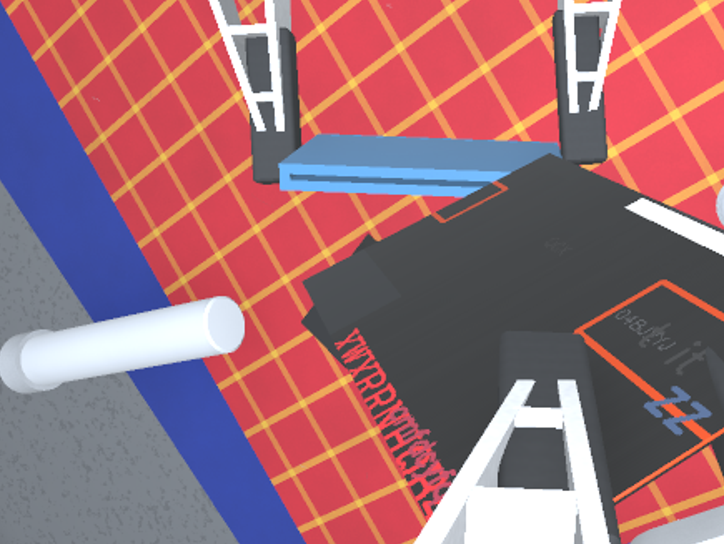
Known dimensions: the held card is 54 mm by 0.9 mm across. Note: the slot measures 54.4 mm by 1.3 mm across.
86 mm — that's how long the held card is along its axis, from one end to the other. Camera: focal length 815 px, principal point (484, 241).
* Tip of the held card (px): (430, 216)
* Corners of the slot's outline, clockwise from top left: (295, 174), (552, 184), (552, 190), (295, 180)
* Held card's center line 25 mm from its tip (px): (478, 256)

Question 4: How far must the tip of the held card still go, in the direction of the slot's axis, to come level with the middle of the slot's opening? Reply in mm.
Can't tell exactly from nearly end-on: about 0 to 17 mm. A side view would help.
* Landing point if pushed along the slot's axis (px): (435, 202)

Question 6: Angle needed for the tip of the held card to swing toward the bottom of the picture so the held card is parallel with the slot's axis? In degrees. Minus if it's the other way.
1

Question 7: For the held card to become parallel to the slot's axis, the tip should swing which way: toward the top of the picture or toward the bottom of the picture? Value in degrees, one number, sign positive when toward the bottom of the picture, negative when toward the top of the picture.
1

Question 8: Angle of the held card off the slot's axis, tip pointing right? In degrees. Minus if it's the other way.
-23

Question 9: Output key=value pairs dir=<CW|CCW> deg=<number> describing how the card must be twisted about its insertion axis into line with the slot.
dir=CW deg=24

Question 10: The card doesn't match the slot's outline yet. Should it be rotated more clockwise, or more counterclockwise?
It should be rotated more clockwise.

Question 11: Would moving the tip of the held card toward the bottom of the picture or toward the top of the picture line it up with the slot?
Up

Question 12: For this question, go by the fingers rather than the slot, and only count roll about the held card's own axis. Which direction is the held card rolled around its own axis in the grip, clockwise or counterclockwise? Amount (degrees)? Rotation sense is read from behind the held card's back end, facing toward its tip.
Counterclockwise, 24°
